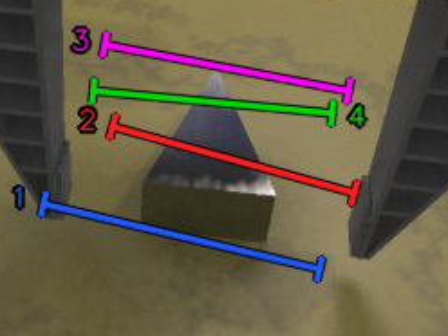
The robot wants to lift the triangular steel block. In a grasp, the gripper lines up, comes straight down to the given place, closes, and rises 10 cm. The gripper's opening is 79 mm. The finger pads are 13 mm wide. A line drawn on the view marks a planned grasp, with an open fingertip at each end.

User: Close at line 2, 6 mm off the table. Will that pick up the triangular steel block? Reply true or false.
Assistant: true
